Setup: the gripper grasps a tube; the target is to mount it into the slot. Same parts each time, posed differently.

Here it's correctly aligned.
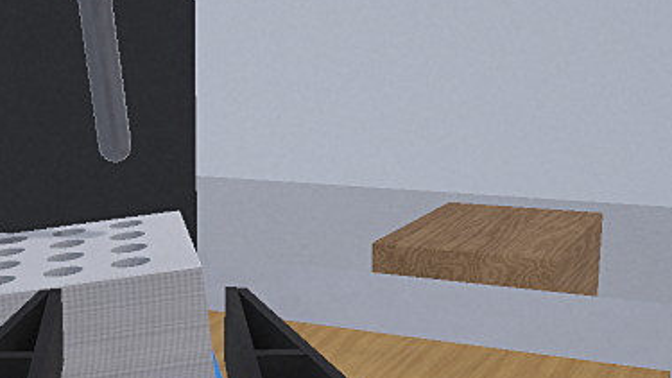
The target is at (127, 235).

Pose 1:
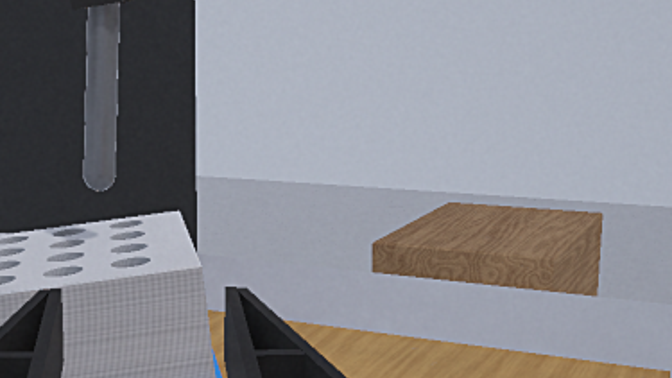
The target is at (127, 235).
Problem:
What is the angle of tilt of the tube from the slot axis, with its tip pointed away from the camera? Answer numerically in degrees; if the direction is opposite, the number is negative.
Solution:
-14

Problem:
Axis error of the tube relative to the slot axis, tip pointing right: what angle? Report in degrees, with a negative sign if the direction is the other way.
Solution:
-9
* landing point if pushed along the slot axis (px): (105, 237)
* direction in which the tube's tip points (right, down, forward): [-0.02, 1.00, -0.03]

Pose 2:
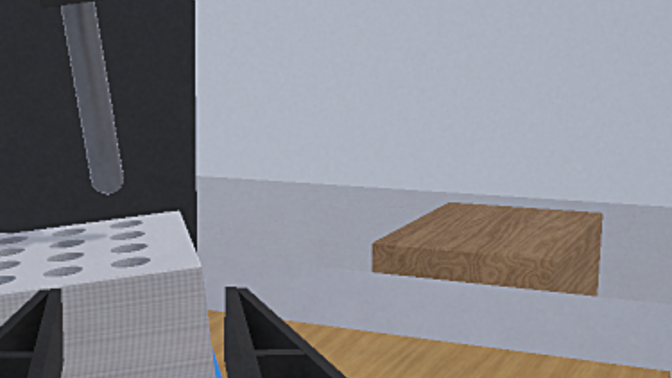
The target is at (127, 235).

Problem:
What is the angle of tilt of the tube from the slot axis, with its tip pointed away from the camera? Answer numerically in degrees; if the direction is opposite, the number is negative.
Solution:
6

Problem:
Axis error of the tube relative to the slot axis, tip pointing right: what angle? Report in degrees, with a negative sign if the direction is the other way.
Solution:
2
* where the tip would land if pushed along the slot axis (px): (116, 237)
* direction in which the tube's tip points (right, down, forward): [0.15, 0.94, 0.30]

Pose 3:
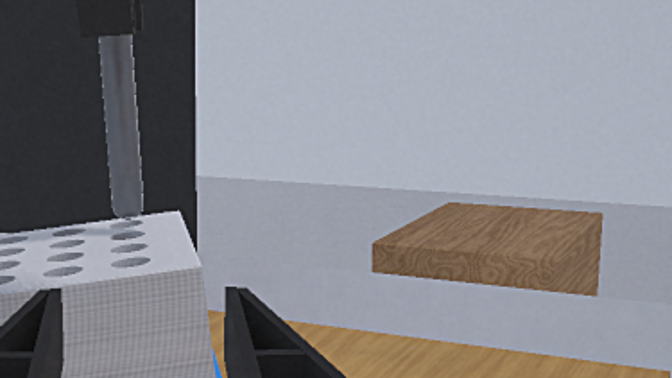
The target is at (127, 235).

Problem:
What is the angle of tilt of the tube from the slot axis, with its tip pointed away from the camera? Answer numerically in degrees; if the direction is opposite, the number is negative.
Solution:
3

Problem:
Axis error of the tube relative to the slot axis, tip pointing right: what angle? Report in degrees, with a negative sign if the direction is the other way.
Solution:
-3
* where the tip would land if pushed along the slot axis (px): (130, 232)
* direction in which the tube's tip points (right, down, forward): [0.07, 0.96, 0.26]

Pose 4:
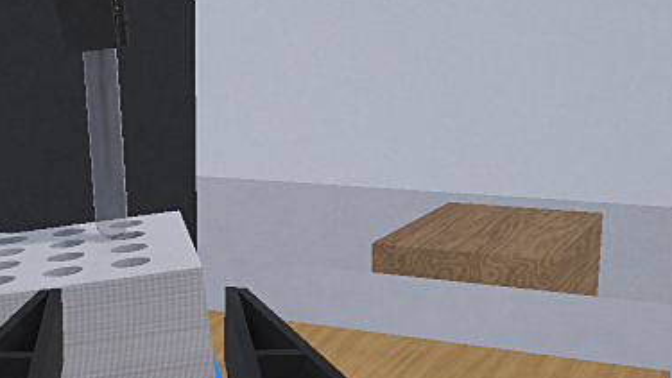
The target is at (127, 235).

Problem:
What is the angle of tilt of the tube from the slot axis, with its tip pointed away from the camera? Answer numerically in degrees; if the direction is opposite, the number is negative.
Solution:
1

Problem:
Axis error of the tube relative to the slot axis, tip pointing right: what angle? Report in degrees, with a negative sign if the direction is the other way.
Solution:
-4
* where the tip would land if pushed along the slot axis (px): (113, 238)
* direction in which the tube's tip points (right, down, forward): [0.06, 0.97, 0.22]

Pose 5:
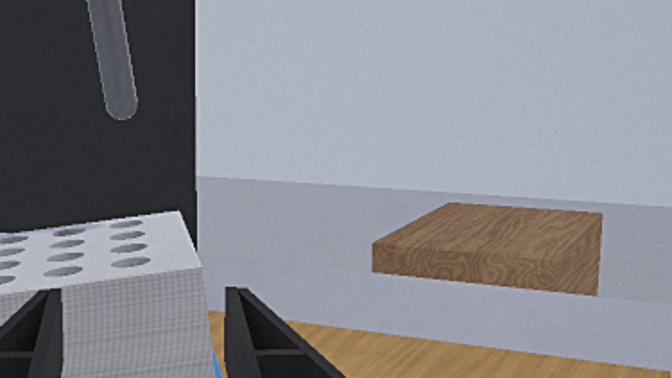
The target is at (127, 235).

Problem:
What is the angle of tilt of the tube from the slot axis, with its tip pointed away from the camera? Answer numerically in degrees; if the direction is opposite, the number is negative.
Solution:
9

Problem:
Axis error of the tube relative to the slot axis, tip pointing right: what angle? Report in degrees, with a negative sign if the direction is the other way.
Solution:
2
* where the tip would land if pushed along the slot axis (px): (139, 227)
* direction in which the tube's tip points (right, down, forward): [0.16, 0.92, 0.35]

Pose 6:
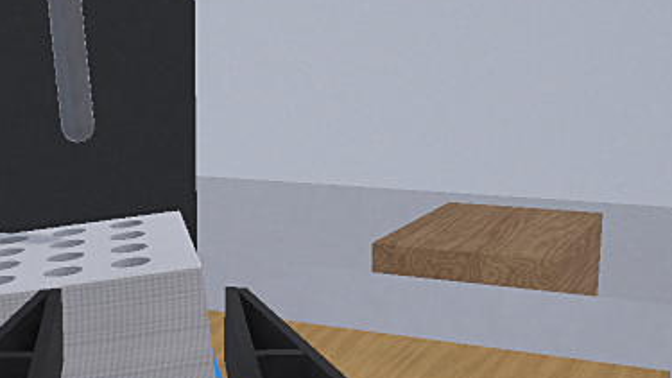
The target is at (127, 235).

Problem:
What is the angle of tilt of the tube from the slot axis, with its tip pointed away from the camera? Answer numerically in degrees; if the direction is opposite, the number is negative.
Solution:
-7

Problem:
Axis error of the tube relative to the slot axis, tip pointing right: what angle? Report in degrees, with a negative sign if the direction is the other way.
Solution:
-2
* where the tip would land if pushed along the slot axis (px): (94, 241)
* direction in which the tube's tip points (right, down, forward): [0.10, 0.99, 0.09]

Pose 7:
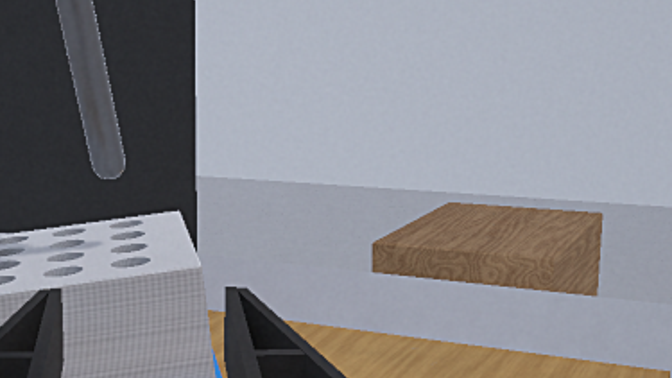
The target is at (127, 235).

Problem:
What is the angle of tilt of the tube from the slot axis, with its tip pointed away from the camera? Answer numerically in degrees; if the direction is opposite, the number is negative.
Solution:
14

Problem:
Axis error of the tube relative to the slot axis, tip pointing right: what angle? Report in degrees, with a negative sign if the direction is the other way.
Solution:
4
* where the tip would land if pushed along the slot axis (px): (121, 245)
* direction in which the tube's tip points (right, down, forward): [0.18, 0.88, 0.44]
